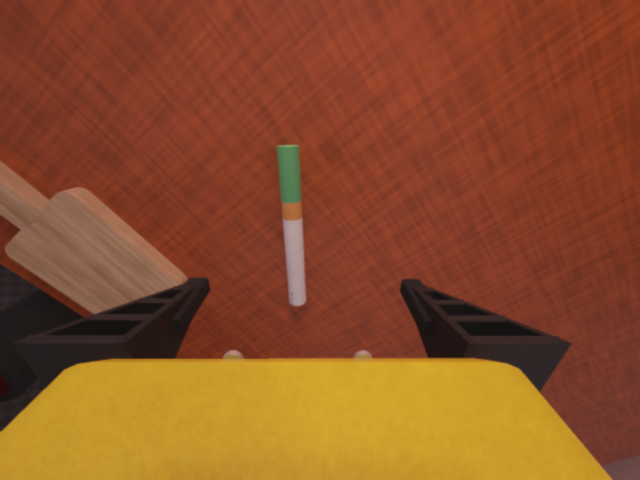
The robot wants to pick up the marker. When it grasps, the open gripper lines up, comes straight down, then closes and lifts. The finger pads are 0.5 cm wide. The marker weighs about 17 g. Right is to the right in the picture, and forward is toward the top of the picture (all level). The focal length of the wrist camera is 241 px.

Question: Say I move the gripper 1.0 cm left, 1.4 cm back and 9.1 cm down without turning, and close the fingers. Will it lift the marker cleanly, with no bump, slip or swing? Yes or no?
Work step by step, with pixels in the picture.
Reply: Open fingertips: [243, 233] and [352, 234]
Their height above the table: 0.5 cm
Way in: clear.
The fingers overlap it by 1.1 cm from their tips.
Width at the pads: 1.5 cm
Once gripped, the pads press on it head-on.
Weight: about 17 g
Center of mass: [293, 234], 0.1 cm horizontally from the middle of where it's gripped
The pads can hold that.
Answer: Yes

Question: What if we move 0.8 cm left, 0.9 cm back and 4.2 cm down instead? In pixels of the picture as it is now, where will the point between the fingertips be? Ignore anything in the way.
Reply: [296, 257]

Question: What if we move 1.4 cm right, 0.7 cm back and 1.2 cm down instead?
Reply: [332, 281]

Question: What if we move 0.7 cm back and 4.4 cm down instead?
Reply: [308, 254]

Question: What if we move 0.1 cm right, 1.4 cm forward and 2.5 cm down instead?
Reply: [308, 236]

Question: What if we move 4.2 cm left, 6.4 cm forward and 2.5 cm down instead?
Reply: [214, 140]

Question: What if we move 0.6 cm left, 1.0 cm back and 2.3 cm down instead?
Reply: [297, 274]

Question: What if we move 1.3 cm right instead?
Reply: [331, 284]
